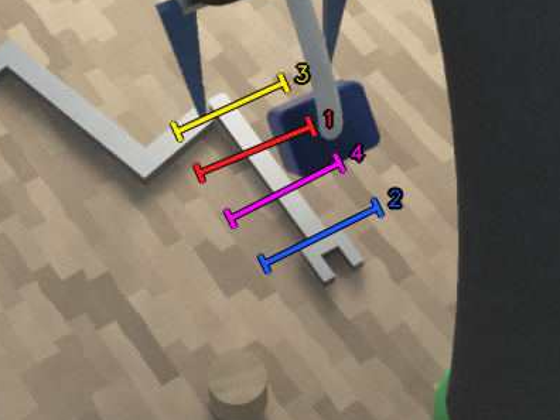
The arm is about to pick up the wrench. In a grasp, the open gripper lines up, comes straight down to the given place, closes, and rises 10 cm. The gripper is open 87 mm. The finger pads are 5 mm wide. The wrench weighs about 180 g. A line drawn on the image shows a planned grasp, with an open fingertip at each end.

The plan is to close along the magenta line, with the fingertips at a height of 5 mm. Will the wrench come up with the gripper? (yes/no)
yes
